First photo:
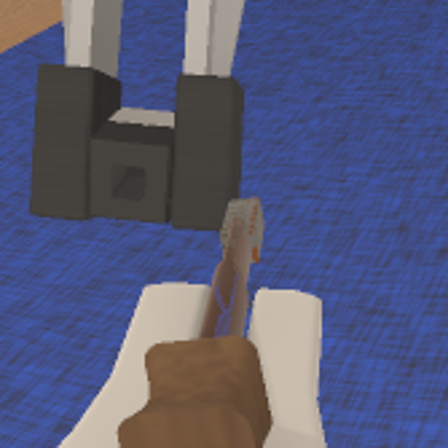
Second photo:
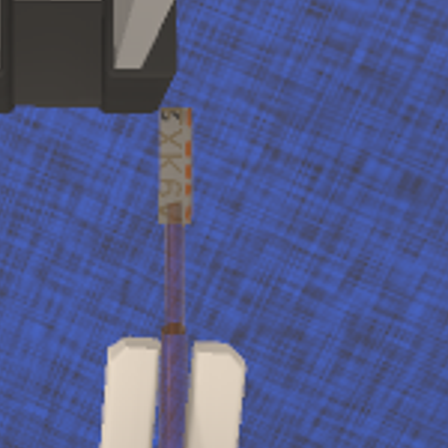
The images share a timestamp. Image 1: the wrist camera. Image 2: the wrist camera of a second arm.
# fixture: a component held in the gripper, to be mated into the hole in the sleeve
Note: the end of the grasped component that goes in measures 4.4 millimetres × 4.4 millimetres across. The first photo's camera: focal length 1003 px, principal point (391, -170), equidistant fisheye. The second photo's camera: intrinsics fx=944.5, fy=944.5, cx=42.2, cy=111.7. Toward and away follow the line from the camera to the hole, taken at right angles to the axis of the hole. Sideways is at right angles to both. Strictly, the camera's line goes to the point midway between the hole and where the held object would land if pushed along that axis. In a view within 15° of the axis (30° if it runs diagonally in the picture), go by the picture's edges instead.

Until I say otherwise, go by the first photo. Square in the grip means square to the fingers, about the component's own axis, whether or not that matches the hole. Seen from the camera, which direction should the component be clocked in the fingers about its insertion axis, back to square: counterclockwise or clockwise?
clockwise
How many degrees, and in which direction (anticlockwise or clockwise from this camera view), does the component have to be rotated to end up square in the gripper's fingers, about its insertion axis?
10.0°, clockwise
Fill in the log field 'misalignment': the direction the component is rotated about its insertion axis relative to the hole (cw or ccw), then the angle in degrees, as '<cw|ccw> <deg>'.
ccw 12.2
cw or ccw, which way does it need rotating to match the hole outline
cw
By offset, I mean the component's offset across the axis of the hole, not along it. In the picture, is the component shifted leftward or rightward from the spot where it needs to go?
It's shifted rightward.
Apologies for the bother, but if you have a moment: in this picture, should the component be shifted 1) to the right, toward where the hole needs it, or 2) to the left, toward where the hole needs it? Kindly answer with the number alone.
2
